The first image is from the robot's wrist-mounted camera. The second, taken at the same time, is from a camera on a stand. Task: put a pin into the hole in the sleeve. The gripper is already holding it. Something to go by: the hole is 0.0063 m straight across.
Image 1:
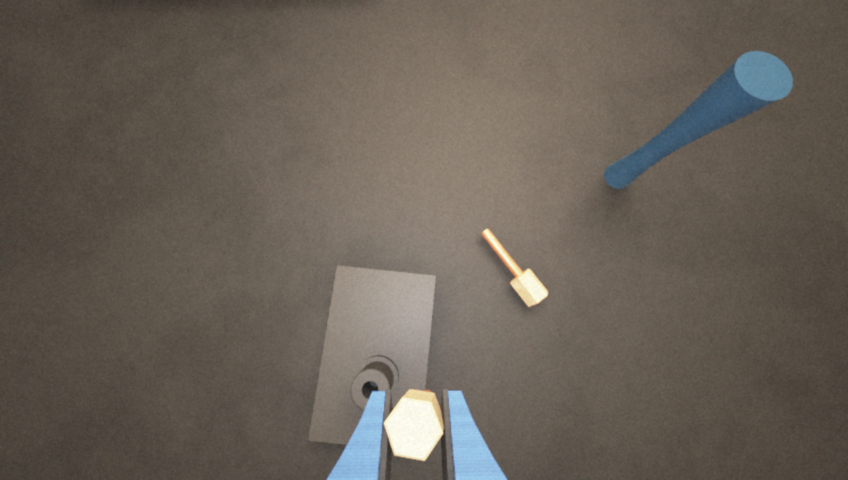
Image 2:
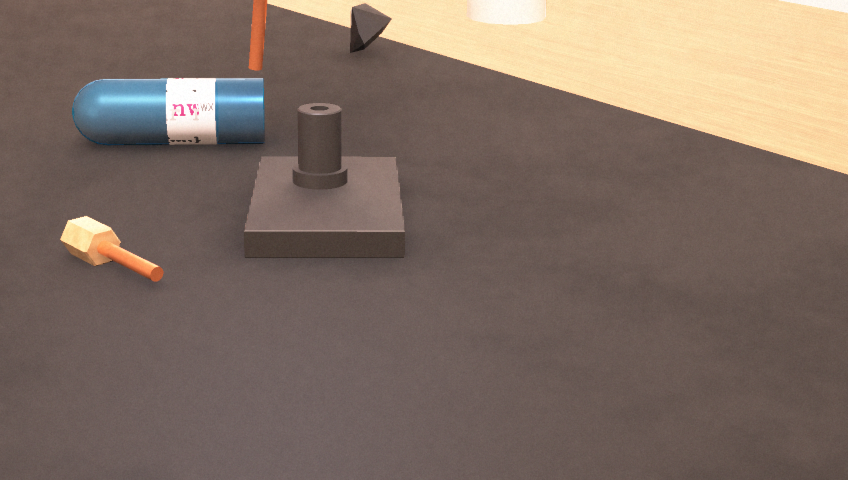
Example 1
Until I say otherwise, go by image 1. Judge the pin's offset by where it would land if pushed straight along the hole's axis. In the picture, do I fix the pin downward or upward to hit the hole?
Fix it downward in the picture.

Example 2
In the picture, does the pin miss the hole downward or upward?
It misses upward in the picture.

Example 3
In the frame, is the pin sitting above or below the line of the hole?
Above

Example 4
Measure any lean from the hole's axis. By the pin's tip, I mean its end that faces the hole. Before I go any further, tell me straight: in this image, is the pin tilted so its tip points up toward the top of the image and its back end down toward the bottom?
No

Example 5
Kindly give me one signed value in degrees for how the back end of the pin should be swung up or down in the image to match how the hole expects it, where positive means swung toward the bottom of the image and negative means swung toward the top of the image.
+5°

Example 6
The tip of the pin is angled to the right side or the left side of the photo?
It is angled to the right side.

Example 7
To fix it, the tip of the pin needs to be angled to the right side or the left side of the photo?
It needs to be angled to the left side.

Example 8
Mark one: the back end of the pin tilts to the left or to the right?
left

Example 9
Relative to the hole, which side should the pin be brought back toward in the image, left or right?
Left
